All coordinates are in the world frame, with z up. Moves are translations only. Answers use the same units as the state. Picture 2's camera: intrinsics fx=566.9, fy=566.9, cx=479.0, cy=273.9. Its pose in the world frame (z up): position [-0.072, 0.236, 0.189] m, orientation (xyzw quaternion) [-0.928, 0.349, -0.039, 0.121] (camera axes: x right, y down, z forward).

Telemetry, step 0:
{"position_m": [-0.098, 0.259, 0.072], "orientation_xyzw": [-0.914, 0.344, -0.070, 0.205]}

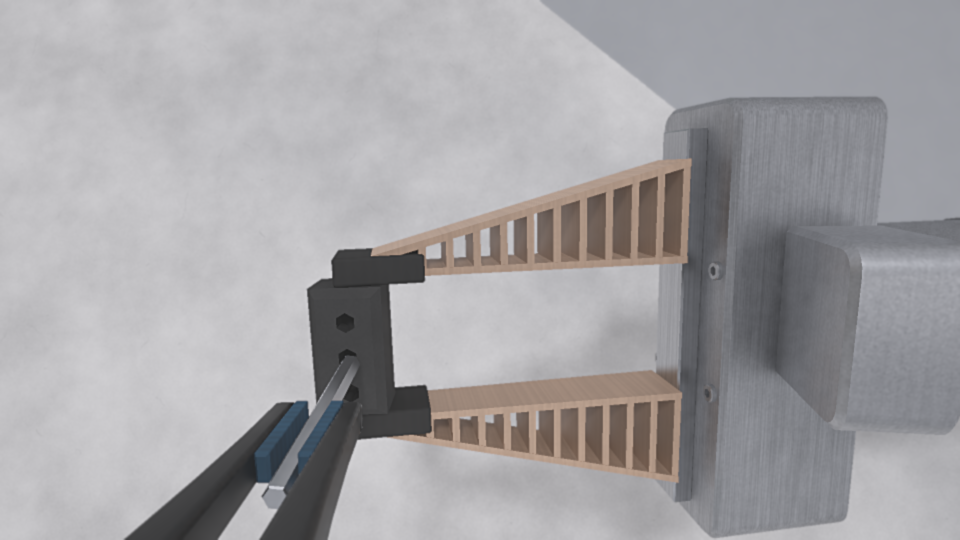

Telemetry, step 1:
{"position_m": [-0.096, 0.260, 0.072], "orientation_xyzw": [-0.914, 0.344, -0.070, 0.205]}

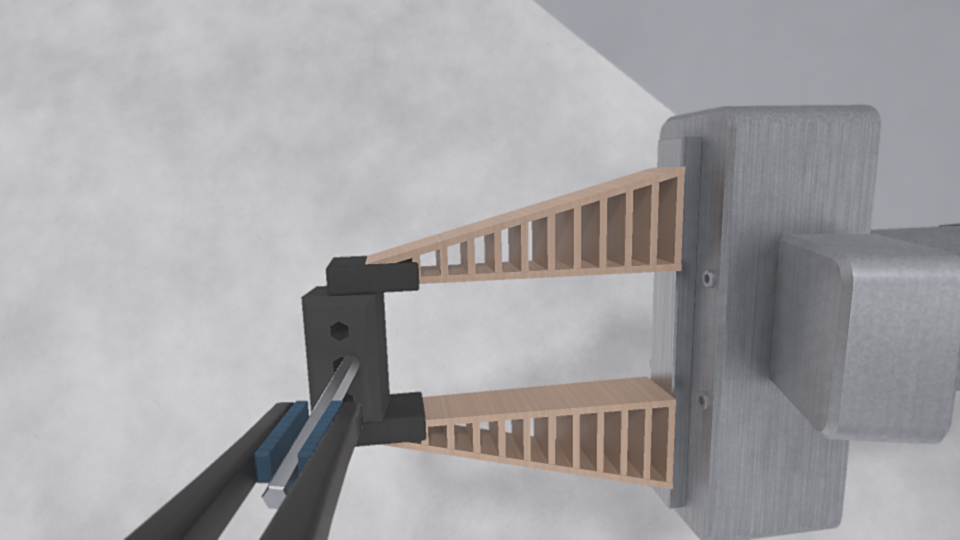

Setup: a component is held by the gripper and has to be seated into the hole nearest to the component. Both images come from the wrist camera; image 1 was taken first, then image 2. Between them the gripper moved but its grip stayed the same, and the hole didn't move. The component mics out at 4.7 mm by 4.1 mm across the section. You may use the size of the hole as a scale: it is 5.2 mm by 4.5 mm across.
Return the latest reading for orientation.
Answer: [-0.914, 0.344, -0.070, 0.205]

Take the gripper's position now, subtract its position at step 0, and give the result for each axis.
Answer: [0.002, 0.001, 0.000]

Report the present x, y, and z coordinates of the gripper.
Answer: [-0.096, 0.260, 0.072]
